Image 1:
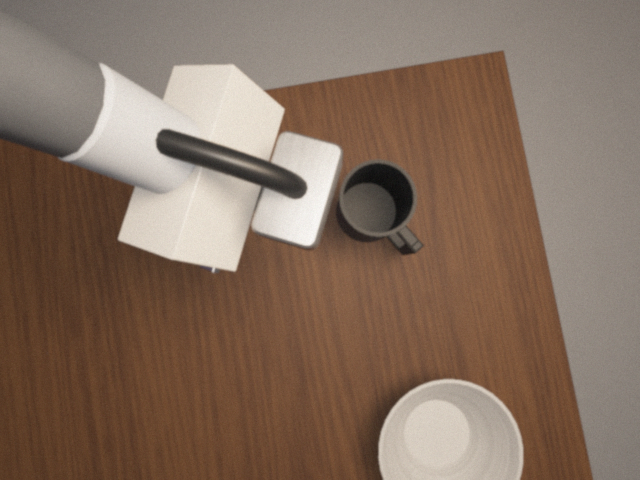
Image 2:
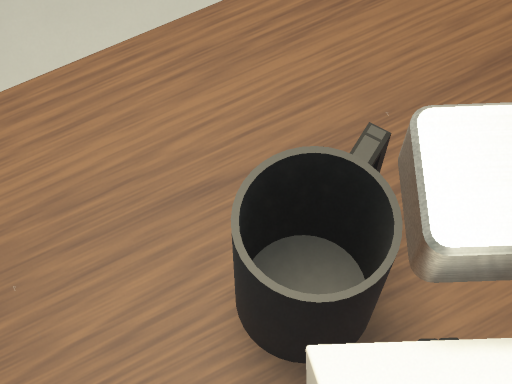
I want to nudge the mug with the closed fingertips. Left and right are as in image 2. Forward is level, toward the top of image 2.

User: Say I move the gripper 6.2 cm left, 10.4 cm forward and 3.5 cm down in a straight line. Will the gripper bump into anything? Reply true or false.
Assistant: true
